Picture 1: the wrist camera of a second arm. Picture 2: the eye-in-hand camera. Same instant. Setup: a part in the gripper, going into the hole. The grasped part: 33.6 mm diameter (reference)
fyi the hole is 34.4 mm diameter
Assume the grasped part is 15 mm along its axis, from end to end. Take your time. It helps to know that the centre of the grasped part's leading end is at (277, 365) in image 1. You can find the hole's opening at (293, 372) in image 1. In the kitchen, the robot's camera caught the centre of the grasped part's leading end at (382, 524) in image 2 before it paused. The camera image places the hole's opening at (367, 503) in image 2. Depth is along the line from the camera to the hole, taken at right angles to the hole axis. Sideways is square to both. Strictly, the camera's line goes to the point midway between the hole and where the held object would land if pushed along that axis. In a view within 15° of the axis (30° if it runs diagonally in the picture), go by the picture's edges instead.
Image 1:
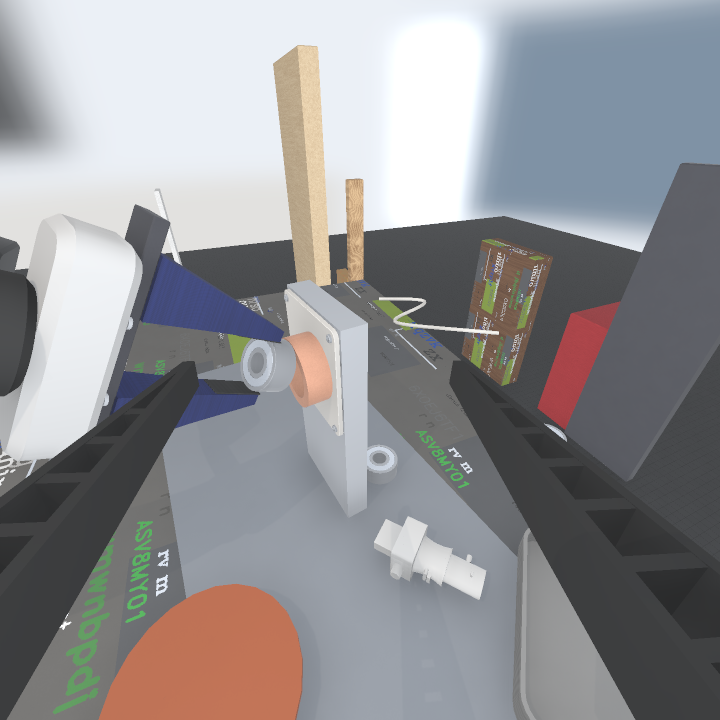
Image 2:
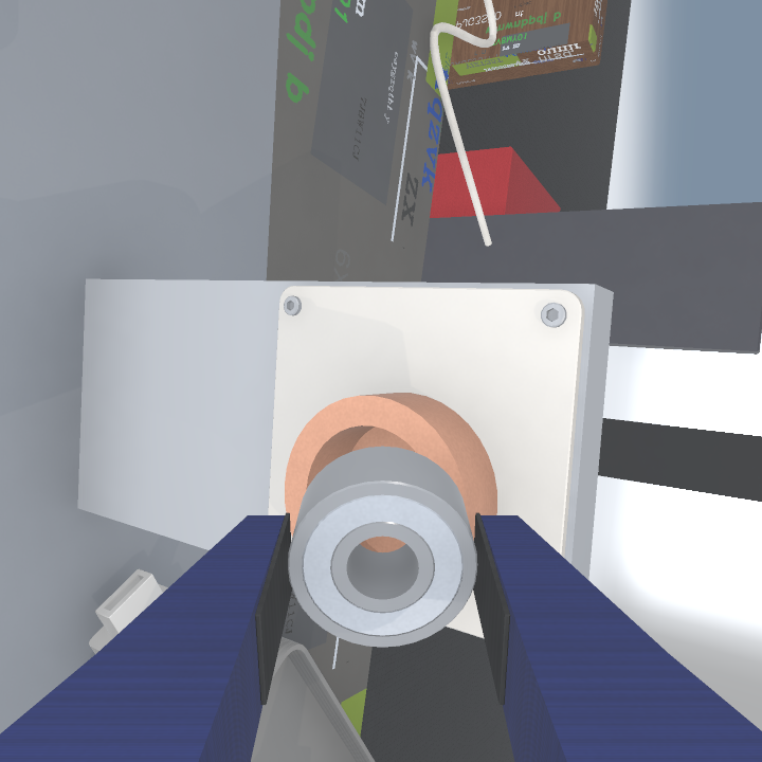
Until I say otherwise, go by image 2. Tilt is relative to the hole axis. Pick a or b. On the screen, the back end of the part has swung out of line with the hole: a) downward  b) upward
a

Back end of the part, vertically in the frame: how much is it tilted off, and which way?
26°, down

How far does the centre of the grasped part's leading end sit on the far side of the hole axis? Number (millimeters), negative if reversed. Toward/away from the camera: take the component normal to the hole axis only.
-8

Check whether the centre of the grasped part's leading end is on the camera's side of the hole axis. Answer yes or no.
yes

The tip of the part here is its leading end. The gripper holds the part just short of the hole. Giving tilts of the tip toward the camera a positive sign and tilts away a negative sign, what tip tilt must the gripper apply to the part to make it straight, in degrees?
+24°

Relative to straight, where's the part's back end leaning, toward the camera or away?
It's leaning toward the camera.

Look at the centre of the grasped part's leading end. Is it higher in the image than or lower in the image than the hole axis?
lower

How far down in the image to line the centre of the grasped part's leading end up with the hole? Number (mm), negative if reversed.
-5
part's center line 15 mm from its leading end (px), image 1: (257, 362)
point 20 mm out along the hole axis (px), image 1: (263, 382)
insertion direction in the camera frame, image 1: [0.86, -0.29, 0.42]
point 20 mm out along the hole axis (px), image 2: (311, 522)
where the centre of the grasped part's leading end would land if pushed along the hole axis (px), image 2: (406, 514)
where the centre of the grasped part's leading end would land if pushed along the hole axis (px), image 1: (292, 360)
